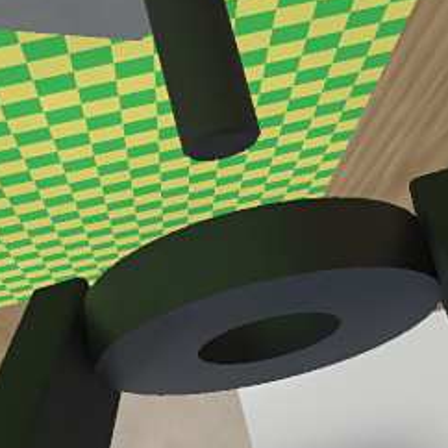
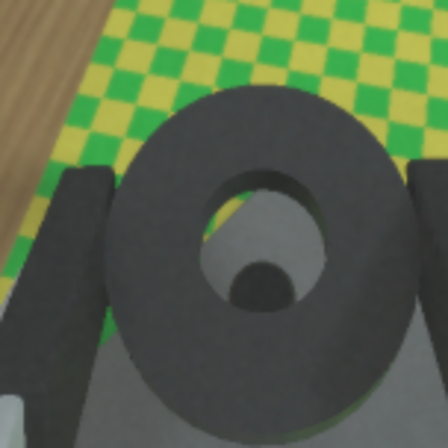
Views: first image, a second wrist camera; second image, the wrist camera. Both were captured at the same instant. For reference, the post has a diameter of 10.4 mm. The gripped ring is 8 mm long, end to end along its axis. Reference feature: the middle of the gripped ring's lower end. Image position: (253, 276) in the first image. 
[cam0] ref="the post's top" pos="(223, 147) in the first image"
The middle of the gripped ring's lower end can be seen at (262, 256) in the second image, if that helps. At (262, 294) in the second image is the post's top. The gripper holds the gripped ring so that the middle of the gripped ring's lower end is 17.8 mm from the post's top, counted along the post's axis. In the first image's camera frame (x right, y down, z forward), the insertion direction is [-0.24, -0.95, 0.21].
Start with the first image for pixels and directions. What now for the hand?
Tilt the gripped ring's rear end 9° away from the viewer, pivoting on its leading end. Then push it straight on.
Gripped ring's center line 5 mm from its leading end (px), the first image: (263, 314)
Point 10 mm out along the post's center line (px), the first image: (242, 220)
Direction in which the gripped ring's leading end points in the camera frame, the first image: [-0.21, -0.91, 0.35]
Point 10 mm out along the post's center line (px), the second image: (261, 263)
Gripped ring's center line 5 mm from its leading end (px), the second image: (262, 245)
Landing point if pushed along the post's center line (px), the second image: (263, 312)
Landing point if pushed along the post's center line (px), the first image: (218, 142)
